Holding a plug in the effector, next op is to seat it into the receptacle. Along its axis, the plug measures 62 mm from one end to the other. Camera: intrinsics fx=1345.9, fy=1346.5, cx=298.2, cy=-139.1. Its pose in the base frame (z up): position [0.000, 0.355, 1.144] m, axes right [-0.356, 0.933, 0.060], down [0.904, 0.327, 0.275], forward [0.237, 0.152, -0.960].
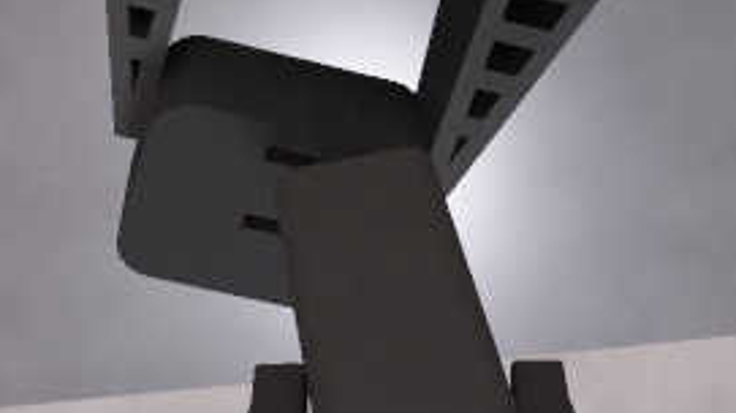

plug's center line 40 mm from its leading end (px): (395, 373)
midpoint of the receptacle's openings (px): (278, 194)
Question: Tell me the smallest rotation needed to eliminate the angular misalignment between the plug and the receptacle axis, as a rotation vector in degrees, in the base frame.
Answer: [9, 0, -2]
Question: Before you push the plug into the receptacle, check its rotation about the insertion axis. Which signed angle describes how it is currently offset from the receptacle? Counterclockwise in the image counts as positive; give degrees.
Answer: +23°
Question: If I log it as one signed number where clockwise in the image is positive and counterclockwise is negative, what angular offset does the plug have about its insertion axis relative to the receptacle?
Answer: -23°
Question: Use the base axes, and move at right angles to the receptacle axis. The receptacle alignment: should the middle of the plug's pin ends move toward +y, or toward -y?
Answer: -y
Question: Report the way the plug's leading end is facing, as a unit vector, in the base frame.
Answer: [-0.17, -0.15, -0.97]
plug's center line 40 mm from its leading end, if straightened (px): (347, 363)
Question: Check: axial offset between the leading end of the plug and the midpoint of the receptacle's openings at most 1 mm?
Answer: yes
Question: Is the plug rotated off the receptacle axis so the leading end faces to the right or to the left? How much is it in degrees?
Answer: left, 8°
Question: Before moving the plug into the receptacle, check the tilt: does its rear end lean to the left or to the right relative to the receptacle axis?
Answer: right
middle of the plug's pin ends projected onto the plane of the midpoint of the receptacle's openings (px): (339, 144)
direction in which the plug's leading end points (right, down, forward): [-0.14, -0.47, 0.87]
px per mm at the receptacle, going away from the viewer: 5.4
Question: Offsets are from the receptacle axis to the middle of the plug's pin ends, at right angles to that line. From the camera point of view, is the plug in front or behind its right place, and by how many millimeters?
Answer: In front, 8.8 mm
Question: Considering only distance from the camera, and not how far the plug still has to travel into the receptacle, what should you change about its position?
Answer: Move it farther from the camera
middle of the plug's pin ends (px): (339, 149)
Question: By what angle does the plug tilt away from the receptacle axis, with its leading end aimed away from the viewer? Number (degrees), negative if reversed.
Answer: -3
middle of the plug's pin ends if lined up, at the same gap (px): (278, 198)
